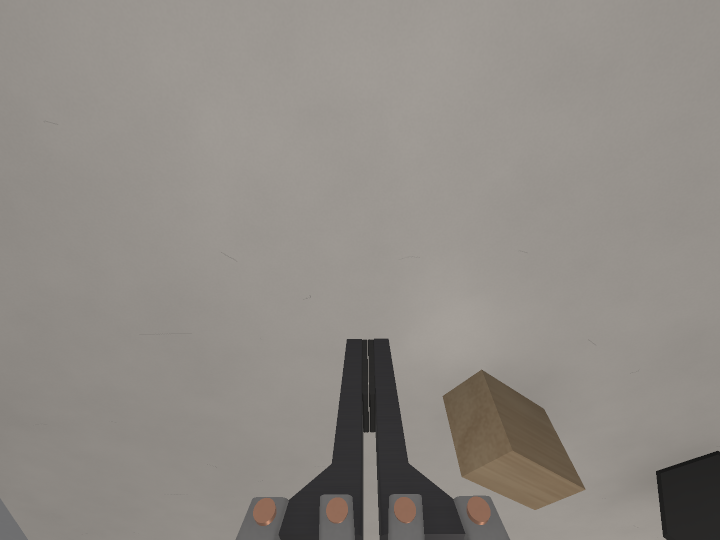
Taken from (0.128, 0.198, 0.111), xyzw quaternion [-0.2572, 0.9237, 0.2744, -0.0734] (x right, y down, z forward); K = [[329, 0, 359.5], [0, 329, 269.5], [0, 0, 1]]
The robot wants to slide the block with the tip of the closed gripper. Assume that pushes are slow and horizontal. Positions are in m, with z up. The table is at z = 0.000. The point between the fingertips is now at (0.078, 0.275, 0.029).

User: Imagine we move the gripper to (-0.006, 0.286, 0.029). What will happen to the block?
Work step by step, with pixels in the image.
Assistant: The push goes from (368, 358) to (517, 441).
In the image, it goes mostly right.
The center of mass is at (507, 438). Projected to the push's height, it's at (514, 457).
The push's line passes above the center of mass.
Pushing right, above the center of mass, turns it clockwise.
Answer: It slides, and turns clockwise by about 15° (seen from above).
